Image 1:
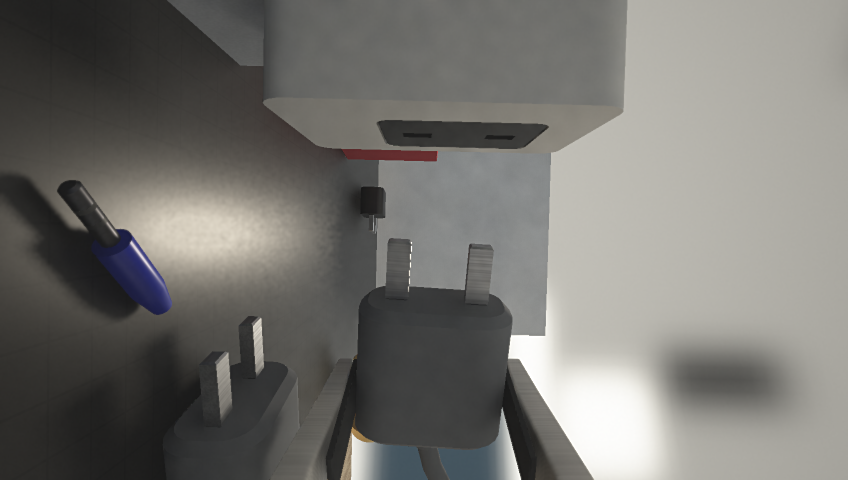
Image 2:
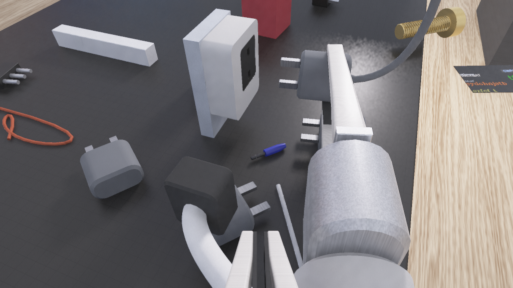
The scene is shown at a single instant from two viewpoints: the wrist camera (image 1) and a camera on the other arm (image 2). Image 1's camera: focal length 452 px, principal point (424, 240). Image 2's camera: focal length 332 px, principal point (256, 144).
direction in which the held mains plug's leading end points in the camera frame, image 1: [0.07, -0.97, -0.25]

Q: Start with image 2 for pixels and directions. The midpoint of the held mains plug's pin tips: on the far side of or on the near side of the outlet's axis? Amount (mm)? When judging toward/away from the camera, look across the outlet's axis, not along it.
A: far side, 2.5 mm
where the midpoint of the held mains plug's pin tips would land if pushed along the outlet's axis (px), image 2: (249, 67)
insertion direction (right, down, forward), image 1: [0.03, -1.00, -0.02]
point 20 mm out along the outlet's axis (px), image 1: (456, 211)
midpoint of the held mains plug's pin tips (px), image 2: (279, 73)
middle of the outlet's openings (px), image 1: (458, 136)
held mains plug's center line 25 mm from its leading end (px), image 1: (434, 327)
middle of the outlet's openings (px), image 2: (248, 63)

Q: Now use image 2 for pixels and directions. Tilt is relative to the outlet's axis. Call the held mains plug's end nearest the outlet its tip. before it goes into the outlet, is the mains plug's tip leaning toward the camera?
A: yes

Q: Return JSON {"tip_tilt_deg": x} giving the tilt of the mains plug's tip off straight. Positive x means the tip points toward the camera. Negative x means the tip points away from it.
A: {"tip_tilt_deg": 12}
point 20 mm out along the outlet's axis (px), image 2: (270, 67)
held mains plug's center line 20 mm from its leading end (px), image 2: (303, 75)
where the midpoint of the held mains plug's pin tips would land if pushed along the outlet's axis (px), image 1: (443, 136)

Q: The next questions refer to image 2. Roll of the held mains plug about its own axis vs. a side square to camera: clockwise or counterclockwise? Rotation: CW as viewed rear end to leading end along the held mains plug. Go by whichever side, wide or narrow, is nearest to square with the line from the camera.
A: counterclockwise
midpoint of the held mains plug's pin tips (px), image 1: (440, 242)

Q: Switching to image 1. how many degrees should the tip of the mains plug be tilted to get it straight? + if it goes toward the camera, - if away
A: -13°

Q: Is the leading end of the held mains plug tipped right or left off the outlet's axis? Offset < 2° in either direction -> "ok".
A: right

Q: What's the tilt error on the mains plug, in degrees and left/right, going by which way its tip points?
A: 3° right
